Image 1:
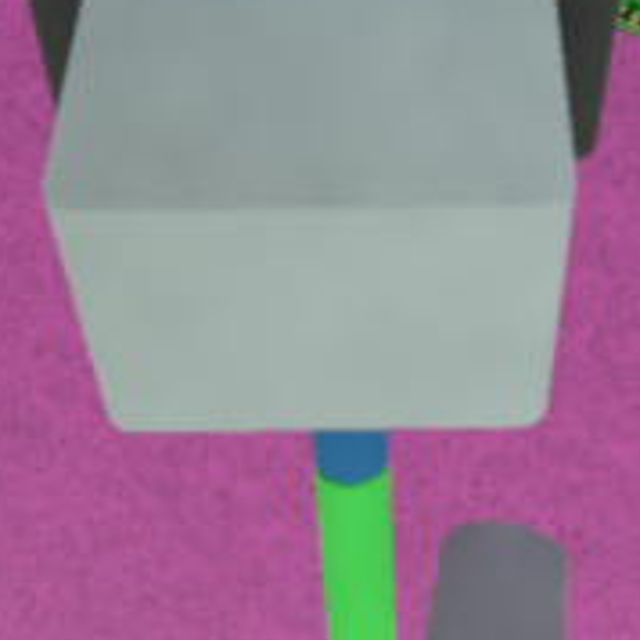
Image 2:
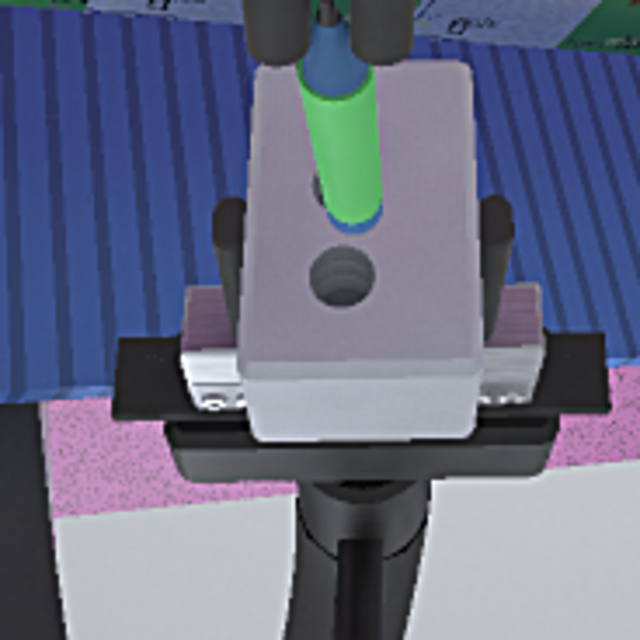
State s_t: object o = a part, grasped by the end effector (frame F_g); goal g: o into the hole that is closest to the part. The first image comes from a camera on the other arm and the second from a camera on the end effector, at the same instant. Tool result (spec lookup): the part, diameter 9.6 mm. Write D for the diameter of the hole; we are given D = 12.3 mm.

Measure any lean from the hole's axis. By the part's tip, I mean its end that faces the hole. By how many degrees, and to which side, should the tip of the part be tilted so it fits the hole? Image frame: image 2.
2° to the left
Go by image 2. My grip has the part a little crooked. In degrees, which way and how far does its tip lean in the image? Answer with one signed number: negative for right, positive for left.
-2°
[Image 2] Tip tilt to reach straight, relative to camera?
11° toward the camera.
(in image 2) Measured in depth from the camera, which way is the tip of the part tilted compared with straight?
Away from the camera
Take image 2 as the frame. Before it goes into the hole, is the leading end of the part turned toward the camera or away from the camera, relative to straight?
away
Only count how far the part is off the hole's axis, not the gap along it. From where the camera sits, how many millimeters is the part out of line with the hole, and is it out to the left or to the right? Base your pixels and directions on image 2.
3 mm, to the right
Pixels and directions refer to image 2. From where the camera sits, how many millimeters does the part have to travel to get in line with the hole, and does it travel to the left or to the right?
3 mm, to the left
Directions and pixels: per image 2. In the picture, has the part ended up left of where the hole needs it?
No
